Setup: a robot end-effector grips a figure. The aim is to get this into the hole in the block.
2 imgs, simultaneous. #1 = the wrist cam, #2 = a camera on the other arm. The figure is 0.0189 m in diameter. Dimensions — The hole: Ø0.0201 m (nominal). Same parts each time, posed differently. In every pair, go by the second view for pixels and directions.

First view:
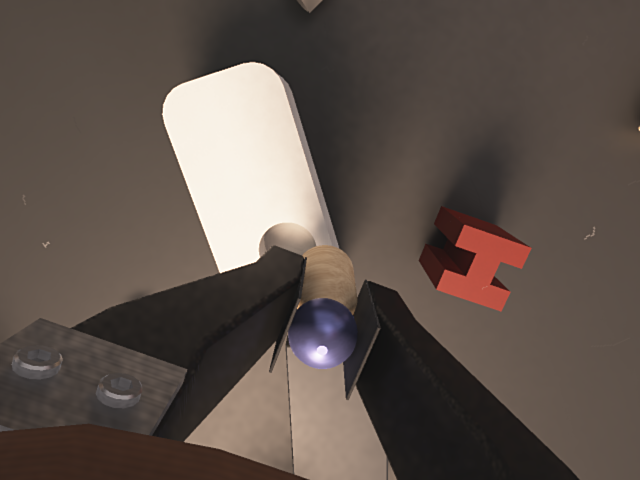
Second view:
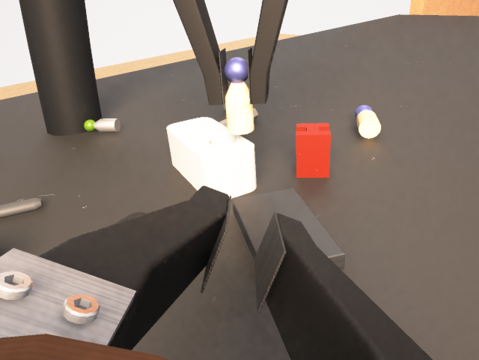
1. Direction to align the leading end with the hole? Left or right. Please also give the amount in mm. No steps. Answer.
13.5 mm left
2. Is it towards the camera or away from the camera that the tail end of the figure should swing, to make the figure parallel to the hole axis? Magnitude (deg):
2 deg away
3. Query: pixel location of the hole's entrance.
(223, 141)
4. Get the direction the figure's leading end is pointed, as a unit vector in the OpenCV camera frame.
[0.06, 0.87, 0.49]

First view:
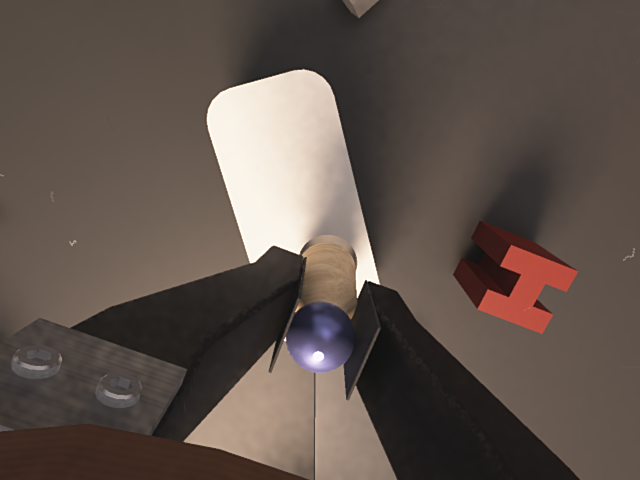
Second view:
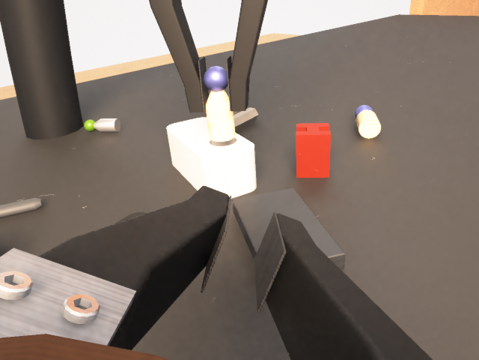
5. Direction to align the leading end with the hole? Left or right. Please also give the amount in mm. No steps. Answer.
0.1 mm right
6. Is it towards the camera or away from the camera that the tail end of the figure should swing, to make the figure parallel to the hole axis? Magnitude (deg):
4 deg away
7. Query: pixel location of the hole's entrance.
(223, 141)
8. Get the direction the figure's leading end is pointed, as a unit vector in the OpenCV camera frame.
[0.07, 0.85, 0.52]

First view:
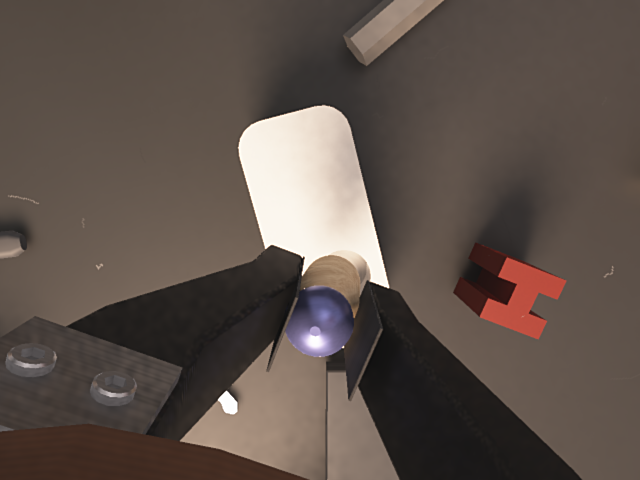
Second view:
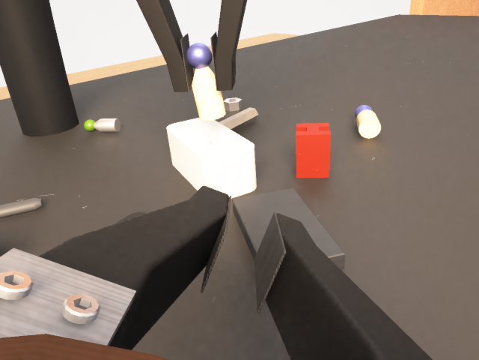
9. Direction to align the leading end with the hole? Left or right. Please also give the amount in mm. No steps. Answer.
5.5 mm right
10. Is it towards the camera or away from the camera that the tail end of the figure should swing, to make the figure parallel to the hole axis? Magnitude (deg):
1 deg towards
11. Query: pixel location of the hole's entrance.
(223, 141)
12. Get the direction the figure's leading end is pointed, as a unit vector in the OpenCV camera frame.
[0.18, 0.87, 0.45]
